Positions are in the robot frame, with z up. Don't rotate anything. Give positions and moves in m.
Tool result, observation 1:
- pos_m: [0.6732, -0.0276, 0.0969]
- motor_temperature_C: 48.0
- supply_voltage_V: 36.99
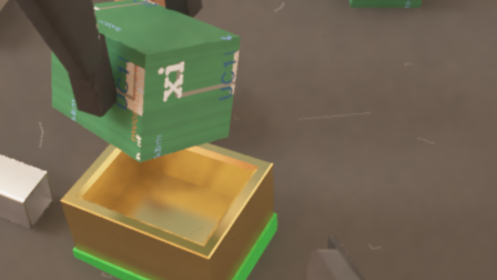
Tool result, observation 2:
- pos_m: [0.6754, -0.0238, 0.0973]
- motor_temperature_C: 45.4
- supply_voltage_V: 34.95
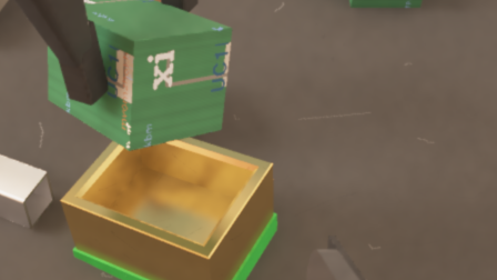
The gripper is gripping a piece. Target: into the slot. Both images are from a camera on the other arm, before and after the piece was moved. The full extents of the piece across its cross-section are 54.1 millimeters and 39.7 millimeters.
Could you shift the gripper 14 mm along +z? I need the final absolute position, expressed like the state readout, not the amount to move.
[0.6754, -0.0238, 0.1113]
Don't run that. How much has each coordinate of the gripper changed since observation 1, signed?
[0.0022, 0.0038, 0.0004]
